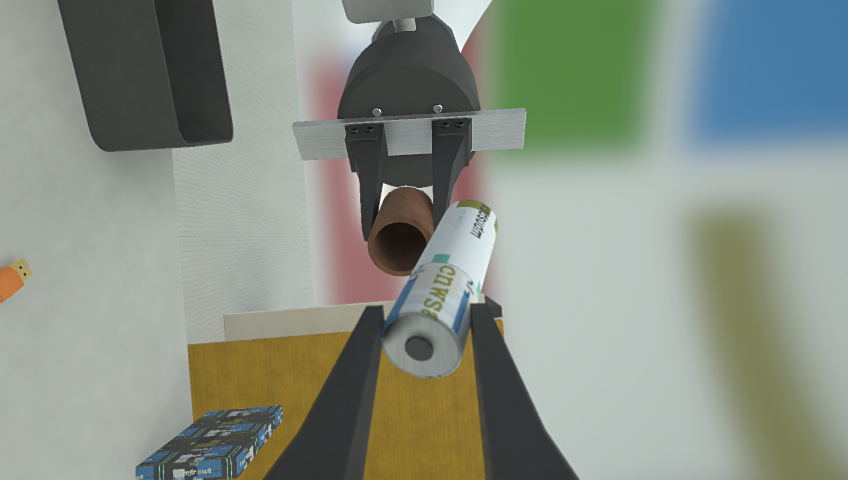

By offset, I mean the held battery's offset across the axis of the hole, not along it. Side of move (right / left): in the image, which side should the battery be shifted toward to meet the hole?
Left
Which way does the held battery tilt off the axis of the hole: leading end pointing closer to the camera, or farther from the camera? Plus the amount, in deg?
closer, 6°
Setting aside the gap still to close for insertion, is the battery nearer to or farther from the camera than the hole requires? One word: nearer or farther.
nearer
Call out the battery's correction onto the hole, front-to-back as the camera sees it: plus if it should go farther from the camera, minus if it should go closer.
+12 mm
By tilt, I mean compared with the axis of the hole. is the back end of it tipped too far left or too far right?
left
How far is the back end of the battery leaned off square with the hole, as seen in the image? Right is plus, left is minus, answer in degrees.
-13°
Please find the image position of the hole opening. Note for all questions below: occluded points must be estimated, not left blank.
(400, 247)
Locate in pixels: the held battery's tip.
(470, 224)
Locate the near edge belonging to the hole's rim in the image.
(400, 222)
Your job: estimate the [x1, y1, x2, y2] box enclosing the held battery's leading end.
[443, 199, 497, 248]
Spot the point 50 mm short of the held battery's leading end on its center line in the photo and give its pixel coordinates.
(439, 300)
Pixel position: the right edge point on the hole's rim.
(427, 248)
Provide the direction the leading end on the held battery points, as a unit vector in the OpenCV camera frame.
[0.27, -0.46, 0.85]
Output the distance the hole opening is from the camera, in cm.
17.7 cm
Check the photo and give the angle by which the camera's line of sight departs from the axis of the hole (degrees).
24°
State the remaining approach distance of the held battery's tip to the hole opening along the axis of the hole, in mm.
5 mm
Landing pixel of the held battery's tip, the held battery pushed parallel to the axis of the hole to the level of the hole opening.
(469, 220)
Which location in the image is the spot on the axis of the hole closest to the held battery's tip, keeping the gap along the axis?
(399, 252)
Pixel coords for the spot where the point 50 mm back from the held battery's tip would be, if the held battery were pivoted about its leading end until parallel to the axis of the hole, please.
(482, 288)
